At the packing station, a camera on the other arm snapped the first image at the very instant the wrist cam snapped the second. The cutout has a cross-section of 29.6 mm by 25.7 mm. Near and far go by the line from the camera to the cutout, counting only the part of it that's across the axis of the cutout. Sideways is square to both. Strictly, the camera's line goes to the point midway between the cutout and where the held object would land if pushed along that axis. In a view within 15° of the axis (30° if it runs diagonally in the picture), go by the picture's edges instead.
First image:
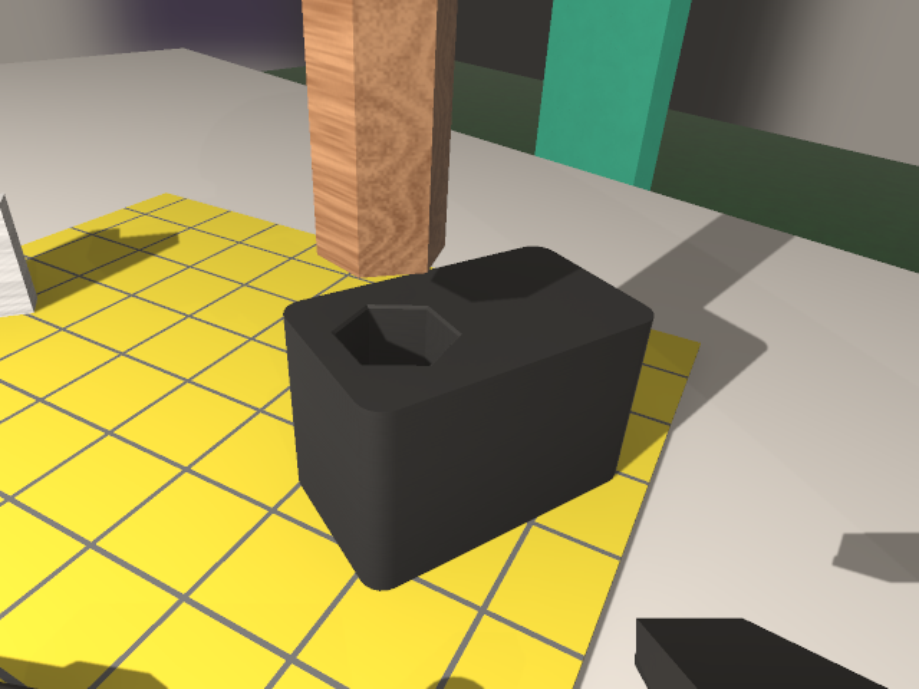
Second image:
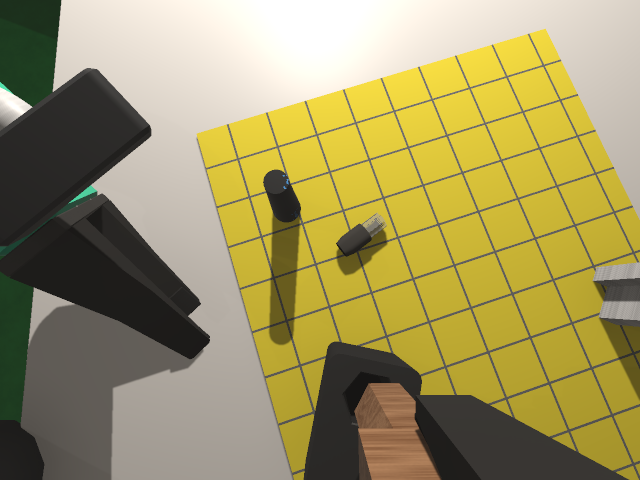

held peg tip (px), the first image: [382, 250]
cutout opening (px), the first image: [396, 333]
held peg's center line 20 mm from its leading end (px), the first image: [382, 162]
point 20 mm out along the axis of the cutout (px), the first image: [397, 256]
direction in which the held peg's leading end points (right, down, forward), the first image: [-0.06, 0.85, 0.53]
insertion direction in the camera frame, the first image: [-0.06, 0.85, 0.53]
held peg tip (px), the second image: [384, 411]
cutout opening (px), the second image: [370, 400]
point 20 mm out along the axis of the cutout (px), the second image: [376, 412]
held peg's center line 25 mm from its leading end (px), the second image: [395, 430]
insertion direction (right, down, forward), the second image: [0.00, 0.17, 0.99]
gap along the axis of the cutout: 2.04 cm
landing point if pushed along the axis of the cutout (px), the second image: [378, 398]
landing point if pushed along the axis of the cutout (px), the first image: [382, 327]
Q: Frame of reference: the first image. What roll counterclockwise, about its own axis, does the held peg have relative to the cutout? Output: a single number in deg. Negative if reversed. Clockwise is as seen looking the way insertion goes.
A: +12
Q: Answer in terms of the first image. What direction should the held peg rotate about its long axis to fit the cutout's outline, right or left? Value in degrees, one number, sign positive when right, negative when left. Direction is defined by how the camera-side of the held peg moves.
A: -12
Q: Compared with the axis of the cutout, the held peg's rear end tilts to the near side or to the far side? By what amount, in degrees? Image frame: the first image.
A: 0°
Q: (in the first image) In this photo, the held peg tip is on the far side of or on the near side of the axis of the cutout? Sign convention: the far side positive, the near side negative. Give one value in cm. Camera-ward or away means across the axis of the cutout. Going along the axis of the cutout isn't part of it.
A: +0.25
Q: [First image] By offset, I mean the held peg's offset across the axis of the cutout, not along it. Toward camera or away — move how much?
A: 2.5 mm toward the camera.
